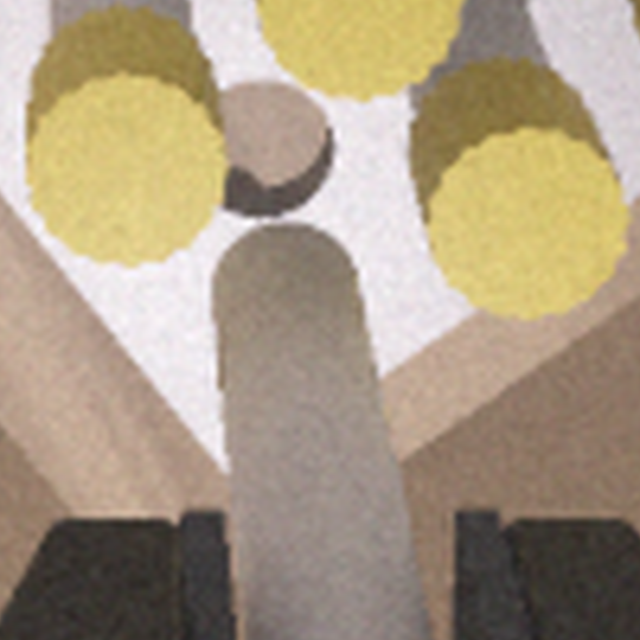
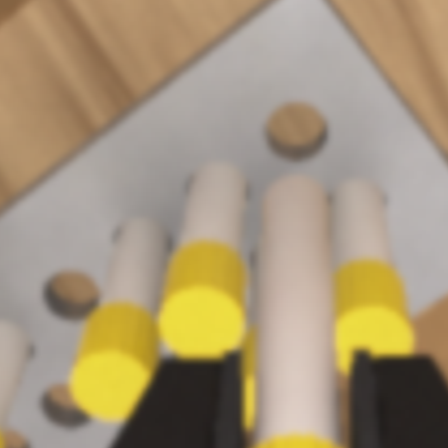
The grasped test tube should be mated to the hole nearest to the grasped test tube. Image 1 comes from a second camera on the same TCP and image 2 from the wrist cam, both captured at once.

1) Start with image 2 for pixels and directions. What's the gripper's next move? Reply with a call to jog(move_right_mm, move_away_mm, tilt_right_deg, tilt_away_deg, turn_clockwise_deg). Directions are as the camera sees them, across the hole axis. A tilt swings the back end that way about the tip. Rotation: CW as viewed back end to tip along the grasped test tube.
jog(0.2, 0.1, 0, 0, 0)
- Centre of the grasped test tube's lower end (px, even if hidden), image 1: (284, 285)
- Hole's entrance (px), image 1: (261, 149)
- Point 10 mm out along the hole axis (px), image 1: (268, 200)
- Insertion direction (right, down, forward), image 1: [0.00, -0.27, 0.96]
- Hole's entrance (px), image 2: (296, 132)
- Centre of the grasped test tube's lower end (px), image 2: (295, 201)
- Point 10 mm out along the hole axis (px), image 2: (296, 158)
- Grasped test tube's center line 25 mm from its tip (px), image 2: (296, 293)
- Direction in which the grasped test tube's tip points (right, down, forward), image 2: [0.00, -0.55, 0.83]
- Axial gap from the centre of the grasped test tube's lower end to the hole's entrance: 24.7 mm
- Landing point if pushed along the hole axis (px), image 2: (295, 131)
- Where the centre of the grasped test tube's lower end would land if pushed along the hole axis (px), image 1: (263, 150)
